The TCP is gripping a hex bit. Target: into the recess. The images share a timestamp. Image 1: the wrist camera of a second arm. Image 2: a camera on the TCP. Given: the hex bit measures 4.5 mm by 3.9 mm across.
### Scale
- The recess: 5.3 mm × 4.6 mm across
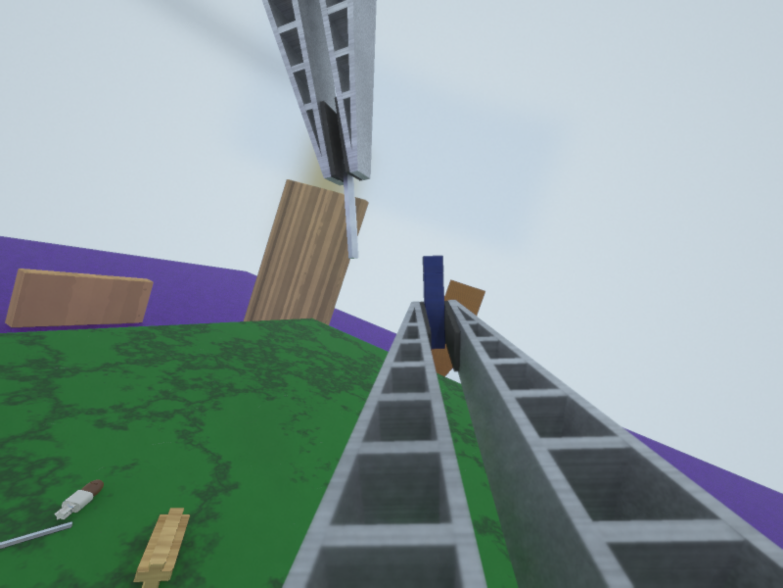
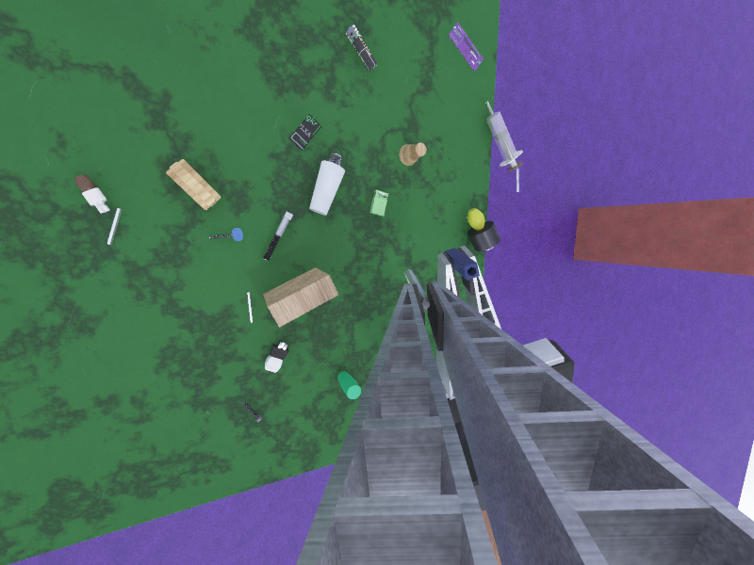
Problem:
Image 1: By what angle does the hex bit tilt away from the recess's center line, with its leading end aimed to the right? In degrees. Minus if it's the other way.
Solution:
1
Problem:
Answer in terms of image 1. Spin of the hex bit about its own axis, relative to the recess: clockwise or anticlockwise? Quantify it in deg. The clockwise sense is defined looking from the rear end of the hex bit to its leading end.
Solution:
Unclear from this view: somewhere between 21° clockwise and 9° anticlockwise. I'd look again from closer, or from another side.
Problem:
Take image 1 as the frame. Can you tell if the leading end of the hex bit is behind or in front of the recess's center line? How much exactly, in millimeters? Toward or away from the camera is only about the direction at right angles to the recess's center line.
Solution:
Behind, 11.0 mm
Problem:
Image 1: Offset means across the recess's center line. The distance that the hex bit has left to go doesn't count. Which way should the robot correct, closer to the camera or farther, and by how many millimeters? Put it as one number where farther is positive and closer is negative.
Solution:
-11.0 mm
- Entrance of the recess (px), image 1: [432, 255]
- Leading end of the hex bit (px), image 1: [353, 258]
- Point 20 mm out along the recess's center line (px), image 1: [431, 201]
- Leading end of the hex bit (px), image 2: [408, 273]
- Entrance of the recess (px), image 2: [471, 271]
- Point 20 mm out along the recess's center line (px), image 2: [488, 284]
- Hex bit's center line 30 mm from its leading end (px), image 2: [420, 295]
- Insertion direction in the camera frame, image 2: [-0.08, -0.32, 0.94]
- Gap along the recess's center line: 0.2 mm
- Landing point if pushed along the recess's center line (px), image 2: [408, 272]
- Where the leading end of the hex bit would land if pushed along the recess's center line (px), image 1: [353, 258]
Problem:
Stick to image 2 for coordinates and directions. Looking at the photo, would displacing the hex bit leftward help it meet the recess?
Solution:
No
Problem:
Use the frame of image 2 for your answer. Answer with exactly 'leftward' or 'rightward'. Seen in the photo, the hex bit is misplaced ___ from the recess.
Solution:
leftward
